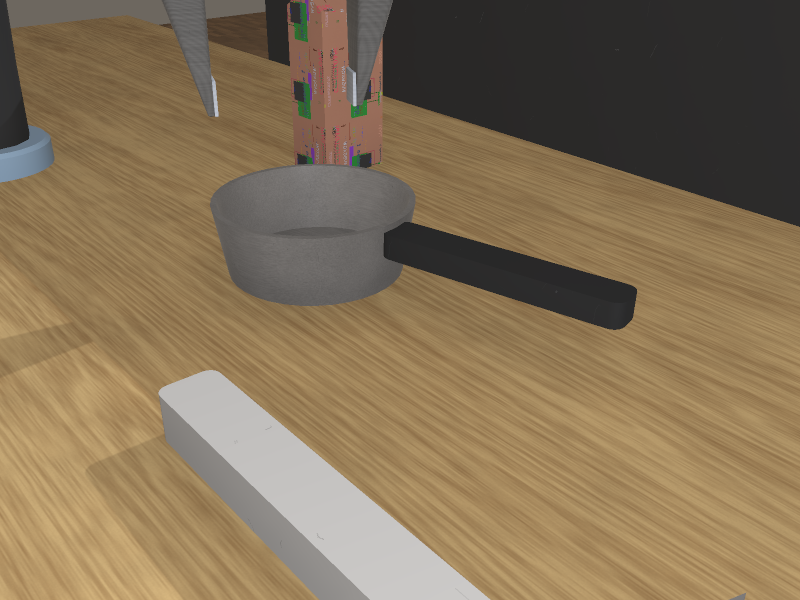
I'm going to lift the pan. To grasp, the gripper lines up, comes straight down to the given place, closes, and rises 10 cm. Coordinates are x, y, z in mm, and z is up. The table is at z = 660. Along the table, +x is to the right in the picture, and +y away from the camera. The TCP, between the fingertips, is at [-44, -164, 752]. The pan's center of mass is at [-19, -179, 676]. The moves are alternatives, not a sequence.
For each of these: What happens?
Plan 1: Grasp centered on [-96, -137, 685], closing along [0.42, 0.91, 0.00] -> The fingers miss it, and close on air.
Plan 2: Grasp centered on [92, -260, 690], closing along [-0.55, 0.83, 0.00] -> A finger hits the pan on the way in.
